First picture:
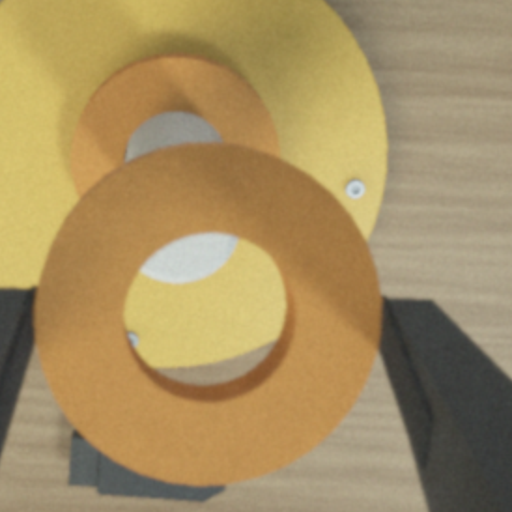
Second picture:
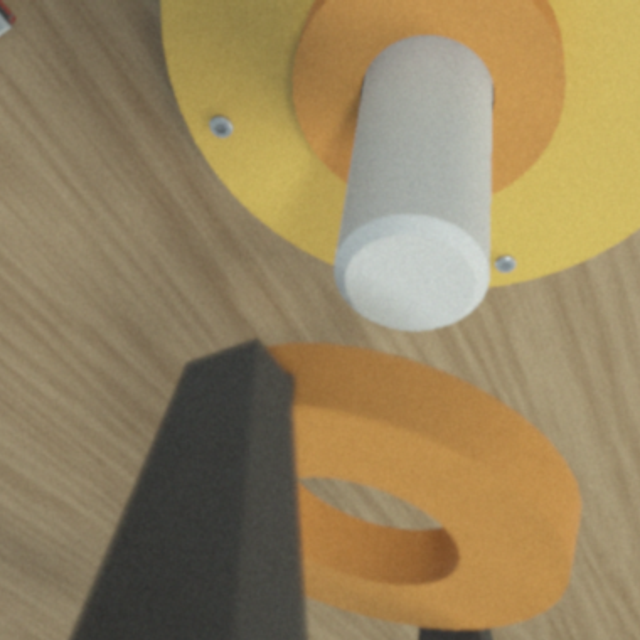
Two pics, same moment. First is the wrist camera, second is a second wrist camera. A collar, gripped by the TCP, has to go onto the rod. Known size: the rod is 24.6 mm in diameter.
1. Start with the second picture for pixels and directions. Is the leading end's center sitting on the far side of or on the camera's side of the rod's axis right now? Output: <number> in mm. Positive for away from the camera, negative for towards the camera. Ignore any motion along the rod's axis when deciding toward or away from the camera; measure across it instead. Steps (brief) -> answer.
The second picture: leading end at x=377, y=477, rod at x=410, y=285
The first picture: leading end at x=205, y=306, rod at x=178, y=228
Let g be the gap along the axis, d the offset away from the second picture's camera, and s the offset to the right in the second picture
s ≈ -2.0 mm
In the second picture it looks 24.4 mm out along the axis: 0.7 g + 0.72 d + 0.01 s = 24.4
In the first picture it looks 3.8 mm across the axis (right is positive): -0.86 d - 0.51 s = 3.8
Solving: g = 38.2 mm, d = -3.2 mm
So: -3.2
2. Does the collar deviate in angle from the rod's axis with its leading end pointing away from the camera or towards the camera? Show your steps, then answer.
If it were straight, the collar would be seen about 57° from end-on
It's seen about 60° from end-on
Its rear end leans 60 - 57 = 3° away from the camera, so its leading end points towards the camera
So: towards
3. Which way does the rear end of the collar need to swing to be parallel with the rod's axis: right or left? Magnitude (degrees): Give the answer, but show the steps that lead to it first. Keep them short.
Leading end at x=377, y=477
10 mm back along its center line: x=355, y=545
If it were straight, that would be at x=370, y=546
The difference has a component of 15.3 px left
At about 8.2 px/mm, that's 15.3 / 8.2 = 1.9 mm
Its rear end leans asin(1.9 / 10) = 11° that way, so its leading end points right
So: right, 11°
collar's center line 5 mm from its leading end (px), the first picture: x=208, y=313
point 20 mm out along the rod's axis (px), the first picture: x=179, y=265
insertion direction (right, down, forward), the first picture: [-0.02, -0.31, 0.95]
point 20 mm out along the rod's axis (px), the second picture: x=401, y=384
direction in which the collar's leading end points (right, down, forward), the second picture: [0.28, -0.81, 0.52]
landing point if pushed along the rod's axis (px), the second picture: x=399, y=269
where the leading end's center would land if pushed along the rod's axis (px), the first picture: x=197, y=227
